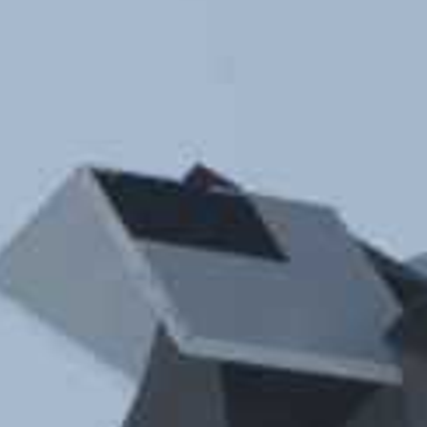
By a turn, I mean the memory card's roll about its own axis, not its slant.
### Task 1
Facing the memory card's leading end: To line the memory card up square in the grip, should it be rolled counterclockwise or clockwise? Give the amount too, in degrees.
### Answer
counterclockwise, 19°
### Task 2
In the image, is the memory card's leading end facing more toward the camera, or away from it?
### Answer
toward
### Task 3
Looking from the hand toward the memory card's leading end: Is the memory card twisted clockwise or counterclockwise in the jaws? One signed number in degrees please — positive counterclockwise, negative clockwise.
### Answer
19
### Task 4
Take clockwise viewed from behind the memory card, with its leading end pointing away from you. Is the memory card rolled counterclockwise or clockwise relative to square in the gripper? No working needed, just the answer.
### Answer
counterclockwise
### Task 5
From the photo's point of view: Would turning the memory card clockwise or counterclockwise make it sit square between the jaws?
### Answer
counterclockwise
